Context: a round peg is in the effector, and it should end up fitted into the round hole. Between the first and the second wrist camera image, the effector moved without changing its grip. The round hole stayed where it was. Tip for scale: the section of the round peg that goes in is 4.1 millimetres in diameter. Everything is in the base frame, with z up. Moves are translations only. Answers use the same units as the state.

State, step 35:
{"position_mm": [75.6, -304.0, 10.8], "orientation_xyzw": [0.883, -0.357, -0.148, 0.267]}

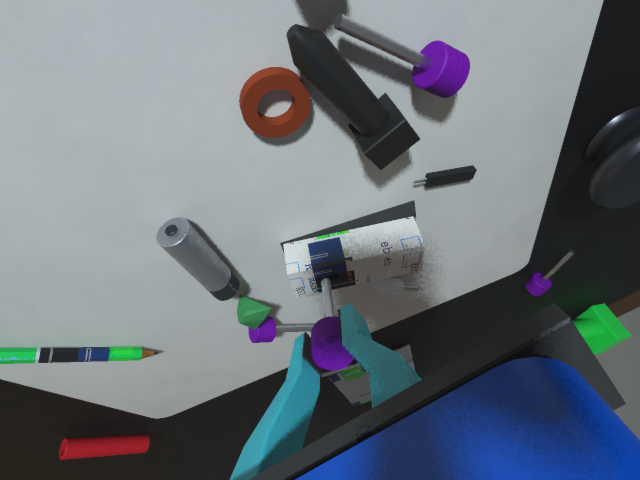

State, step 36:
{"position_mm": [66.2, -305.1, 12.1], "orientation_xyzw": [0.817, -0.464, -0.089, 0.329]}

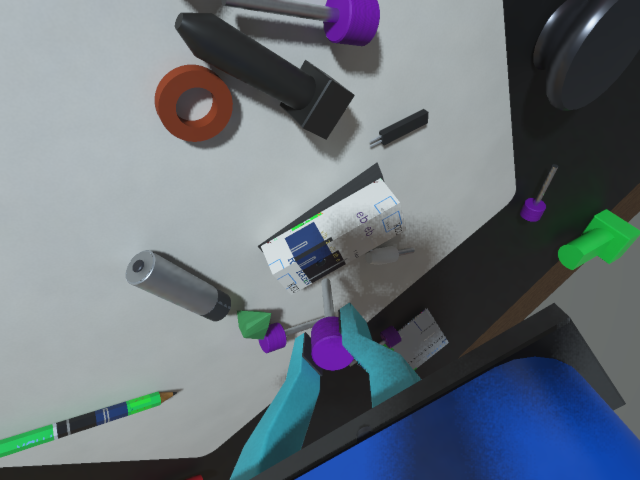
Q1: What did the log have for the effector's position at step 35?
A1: [75.6, -304.0, 10.8]
